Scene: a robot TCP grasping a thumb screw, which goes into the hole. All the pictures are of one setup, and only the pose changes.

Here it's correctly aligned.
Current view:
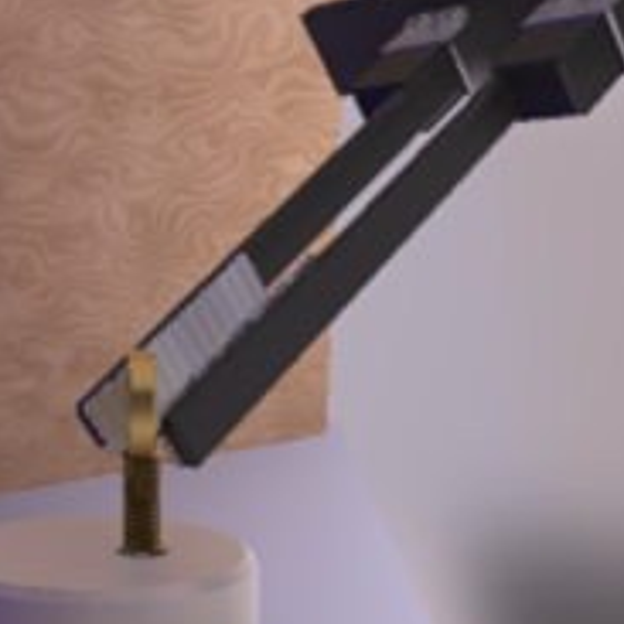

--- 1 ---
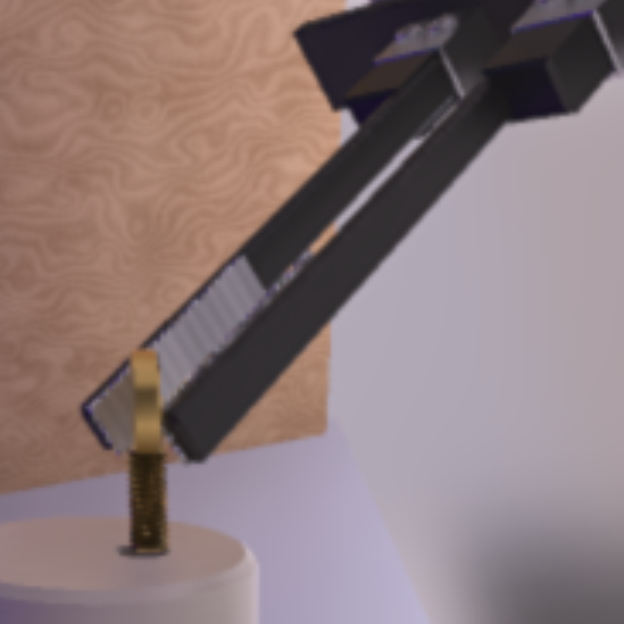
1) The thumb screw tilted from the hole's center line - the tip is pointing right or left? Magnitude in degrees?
Right, 1 degree
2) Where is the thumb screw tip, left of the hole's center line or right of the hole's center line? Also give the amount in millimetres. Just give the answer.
Right, 1 mm
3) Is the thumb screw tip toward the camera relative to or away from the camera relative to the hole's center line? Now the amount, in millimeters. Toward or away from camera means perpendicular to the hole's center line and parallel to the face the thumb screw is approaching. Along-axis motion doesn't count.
Away, 1 mm
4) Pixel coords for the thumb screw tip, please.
(149, 547)
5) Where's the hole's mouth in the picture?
(141, 550)
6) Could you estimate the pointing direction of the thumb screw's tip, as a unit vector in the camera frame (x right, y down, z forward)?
[0.02, 1.00, -0.05]

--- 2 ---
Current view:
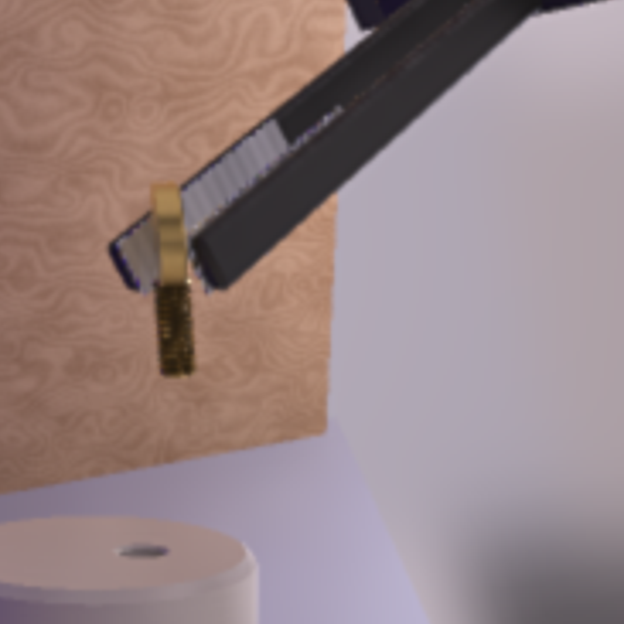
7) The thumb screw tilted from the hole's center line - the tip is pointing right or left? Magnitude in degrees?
Right, 4 degrees
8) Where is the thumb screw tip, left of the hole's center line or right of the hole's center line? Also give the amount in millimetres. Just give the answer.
Right, 5 mm
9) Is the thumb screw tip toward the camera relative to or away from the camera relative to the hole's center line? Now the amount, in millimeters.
Away, 6 mm
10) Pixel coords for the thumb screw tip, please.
(177, 373)
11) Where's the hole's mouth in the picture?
(141, 550)
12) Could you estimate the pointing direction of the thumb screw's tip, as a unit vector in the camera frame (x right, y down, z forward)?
[0.08, 0.99, 0.12]

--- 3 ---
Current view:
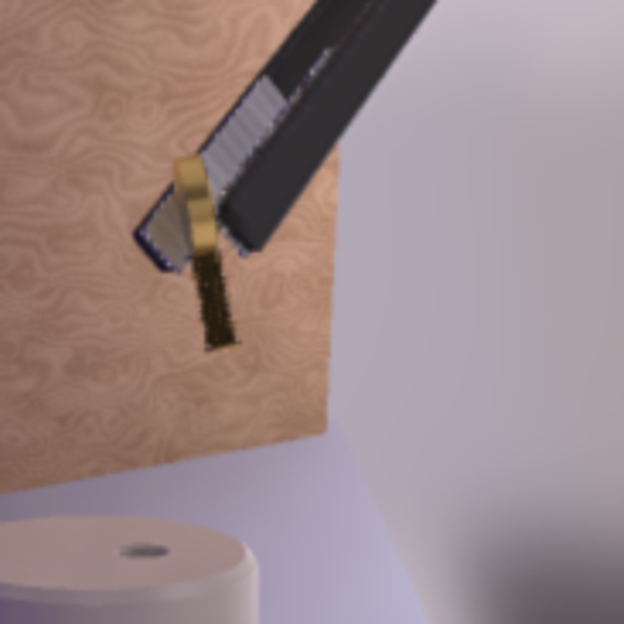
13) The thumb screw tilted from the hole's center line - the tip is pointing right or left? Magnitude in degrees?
Right, 11 degrees
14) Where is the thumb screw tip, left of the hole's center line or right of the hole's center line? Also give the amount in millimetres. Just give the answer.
Right, 12 mm
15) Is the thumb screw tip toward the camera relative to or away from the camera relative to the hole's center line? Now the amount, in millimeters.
Away, 3 mm
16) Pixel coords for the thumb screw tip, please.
(223, 349)
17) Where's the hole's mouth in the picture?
(141, 550)
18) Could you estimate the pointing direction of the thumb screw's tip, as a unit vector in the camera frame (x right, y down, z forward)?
[0.19, 0.98, -0.07]

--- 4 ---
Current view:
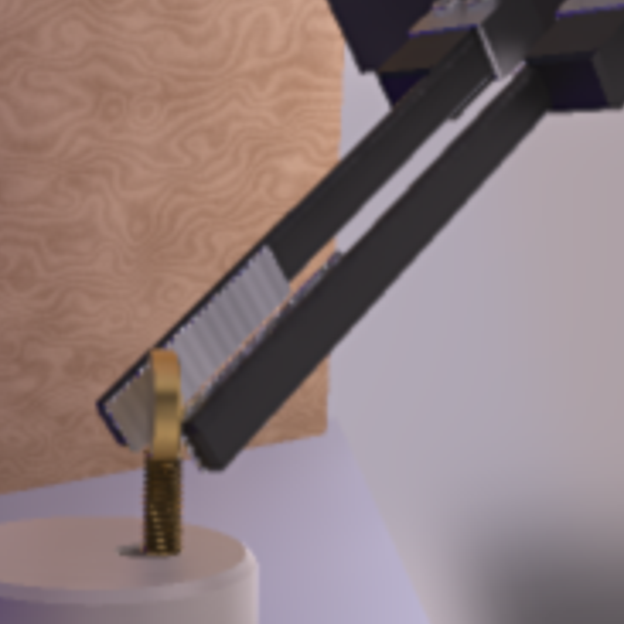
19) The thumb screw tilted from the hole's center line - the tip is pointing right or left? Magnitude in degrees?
Left, 1 degree
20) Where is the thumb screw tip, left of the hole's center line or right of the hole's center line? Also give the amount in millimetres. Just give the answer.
Right, 3 mm
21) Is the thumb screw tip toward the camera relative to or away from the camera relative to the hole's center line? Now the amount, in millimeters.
Toward, 1 mm
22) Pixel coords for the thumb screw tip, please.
(161, 551)
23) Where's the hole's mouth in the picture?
(141, 550)
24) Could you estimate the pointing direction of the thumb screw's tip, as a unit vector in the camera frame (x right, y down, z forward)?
[-0.01, 1.00, 0.04]

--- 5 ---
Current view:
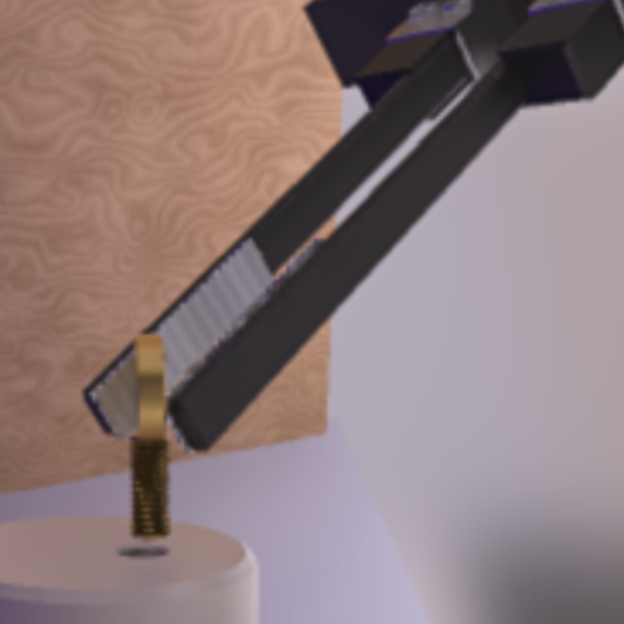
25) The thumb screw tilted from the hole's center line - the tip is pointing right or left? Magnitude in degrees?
0 degrees
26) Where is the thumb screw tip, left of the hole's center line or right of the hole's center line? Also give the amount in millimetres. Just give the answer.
Right, 1 mm
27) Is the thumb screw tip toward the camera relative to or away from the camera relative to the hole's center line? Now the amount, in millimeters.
Toward, 1 mm
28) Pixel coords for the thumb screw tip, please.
(150, 535)
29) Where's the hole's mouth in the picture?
(141, 550)
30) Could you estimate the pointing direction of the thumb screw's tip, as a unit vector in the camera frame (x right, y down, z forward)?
[0.01, 1.00, -0.02]

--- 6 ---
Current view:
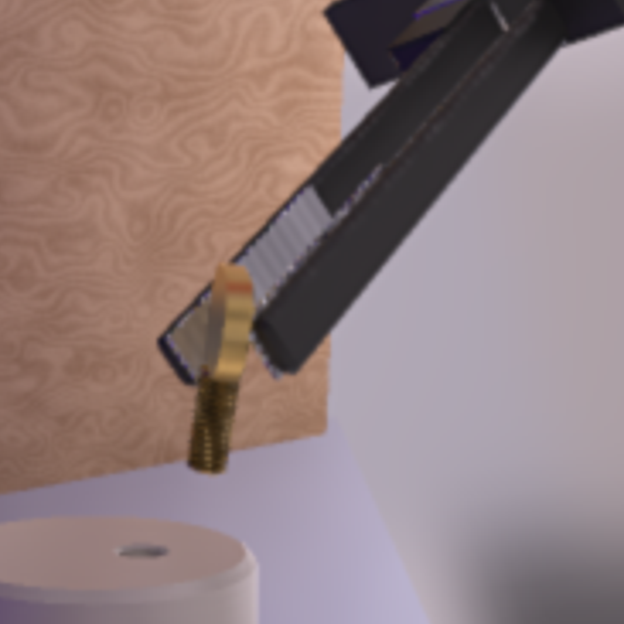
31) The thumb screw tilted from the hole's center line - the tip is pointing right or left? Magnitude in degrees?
Left, 8 degrees
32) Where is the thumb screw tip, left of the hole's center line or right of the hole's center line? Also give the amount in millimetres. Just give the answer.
Right, 9 mm
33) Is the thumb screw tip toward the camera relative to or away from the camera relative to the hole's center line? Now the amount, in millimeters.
Toward, 4 mm
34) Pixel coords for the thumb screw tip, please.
(205, 467)
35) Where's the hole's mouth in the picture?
(141, 550)
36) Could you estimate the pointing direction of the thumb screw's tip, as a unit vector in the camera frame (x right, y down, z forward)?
[-0.13, 0.97, 0.19]

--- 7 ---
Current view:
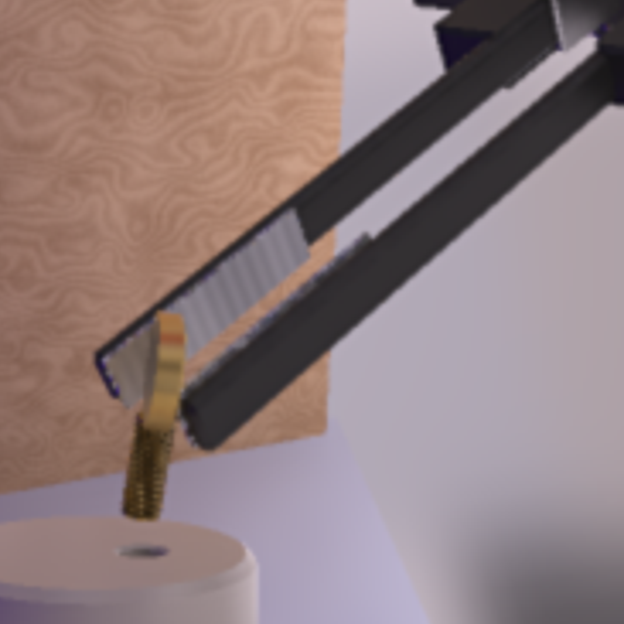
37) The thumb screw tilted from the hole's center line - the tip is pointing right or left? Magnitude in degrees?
Left, 9 degrees
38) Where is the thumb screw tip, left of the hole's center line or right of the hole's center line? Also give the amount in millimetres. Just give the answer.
0 mm
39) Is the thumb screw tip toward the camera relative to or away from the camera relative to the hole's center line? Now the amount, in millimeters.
Toward, 4 mm
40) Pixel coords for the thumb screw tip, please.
(140, 514)
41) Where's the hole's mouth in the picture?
(141, 550)
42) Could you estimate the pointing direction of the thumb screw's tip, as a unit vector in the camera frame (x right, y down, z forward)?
[-0.14, 0.97, 0.18]
